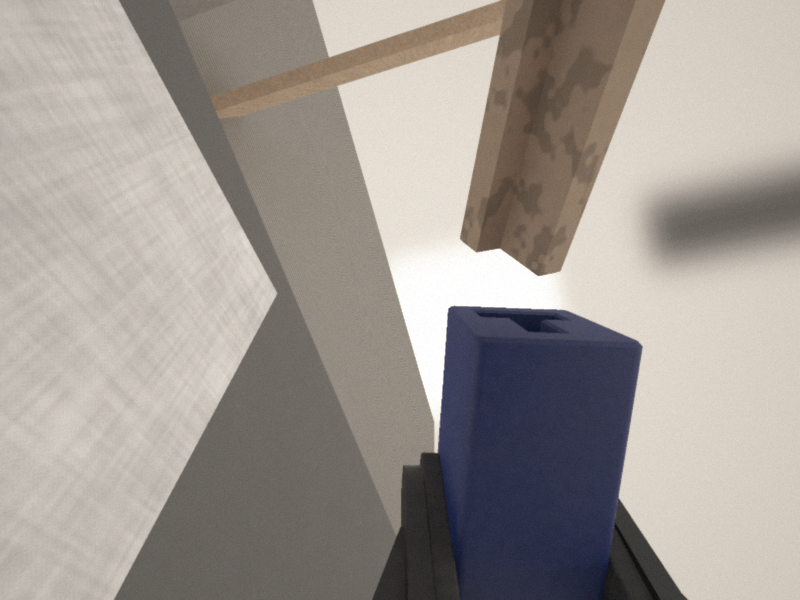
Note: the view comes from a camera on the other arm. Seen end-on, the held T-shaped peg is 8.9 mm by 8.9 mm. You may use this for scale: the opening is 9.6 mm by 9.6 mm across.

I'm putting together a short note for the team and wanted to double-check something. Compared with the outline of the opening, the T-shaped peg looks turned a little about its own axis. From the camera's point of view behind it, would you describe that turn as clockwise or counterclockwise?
Counterclockwise

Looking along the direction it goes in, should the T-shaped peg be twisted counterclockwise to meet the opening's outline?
No.

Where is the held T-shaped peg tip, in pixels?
(518, 255)

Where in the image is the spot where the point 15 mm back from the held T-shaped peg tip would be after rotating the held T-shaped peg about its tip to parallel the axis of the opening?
(533, 101)

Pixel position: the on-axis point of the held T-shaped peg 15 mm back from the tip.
(566, 94)

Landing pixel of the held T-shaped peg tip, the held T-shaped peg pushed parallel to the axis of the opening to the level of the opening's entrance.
(511, 319)

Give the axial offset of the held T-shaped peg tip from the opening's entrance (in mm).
6.9 mm

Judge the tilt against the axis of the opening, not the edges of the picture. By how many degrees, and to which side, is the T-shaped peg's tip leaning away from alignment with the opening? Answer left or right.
10 degrees, left

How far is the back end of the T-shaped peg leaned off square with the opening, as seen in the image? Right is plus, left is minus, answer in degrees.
10°

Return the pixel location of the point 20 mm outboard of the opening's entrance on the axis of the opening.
(550, 122)

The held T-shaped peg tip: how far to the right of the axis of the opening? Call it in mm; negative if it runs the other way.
-1.8

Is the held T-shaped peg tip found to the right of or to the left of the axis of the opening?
Left

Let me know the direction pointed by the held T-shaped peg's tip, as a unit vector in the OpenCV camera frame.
[-0.08, 0.81, 0.58]

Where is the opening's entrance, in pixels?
(529, 320)

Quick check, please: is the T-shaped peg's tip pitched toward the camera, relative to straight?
No

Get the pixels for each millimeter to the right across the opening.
9.9
